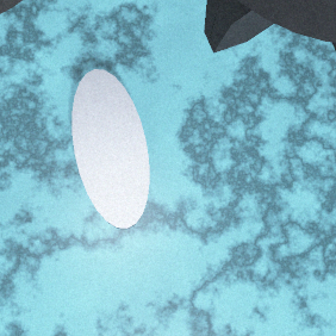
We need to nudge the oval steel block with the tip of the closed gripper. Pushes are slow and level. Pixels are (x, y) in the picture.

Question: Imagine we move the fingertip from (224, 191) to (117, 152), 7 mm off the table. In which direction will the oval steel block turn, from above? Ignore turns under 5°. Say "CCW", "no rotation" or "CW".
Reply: no rotation

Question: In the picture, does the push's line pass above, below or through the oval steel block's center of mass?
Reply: Through it

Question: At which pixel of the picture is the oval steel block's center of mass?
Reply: (110, 150)

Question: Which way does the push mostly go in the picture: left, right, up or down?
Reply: left
